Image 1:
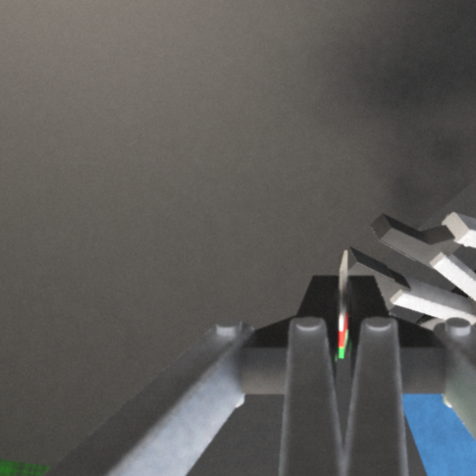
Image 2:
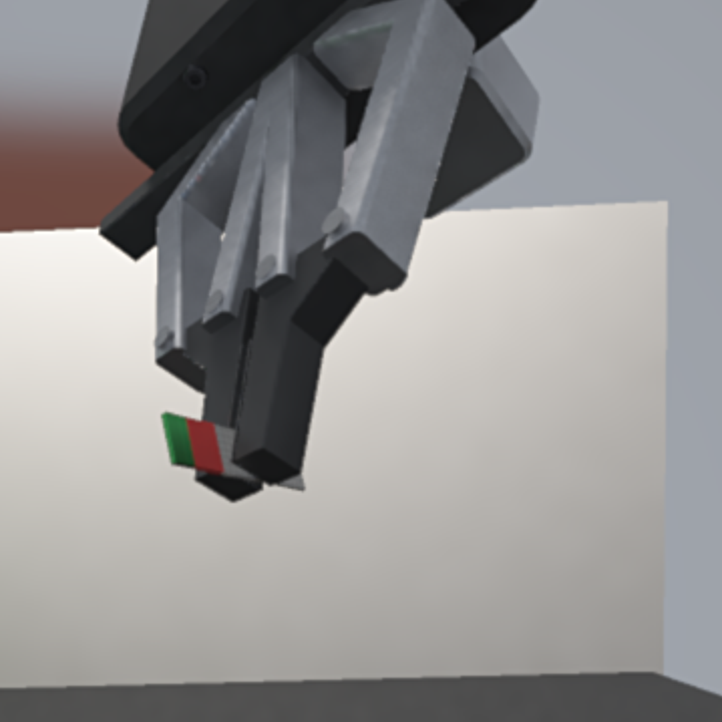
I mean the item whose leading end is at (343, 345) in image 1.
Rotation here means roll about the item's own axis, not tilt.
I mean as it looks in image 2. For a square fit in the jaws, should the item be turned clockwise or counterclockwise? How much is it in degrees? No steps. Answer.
clockwise, 8°

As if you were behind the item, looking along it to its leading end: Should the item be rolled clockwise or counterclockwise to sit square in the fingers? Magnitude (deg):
counterclockwise, 8°

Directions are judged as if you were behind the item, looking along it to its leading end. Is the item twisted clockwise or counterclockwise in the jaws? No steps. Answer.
clockwise

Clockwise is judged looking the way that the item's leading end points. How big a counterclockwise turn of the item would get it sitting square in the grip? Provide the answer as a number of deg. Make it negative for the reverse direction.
8
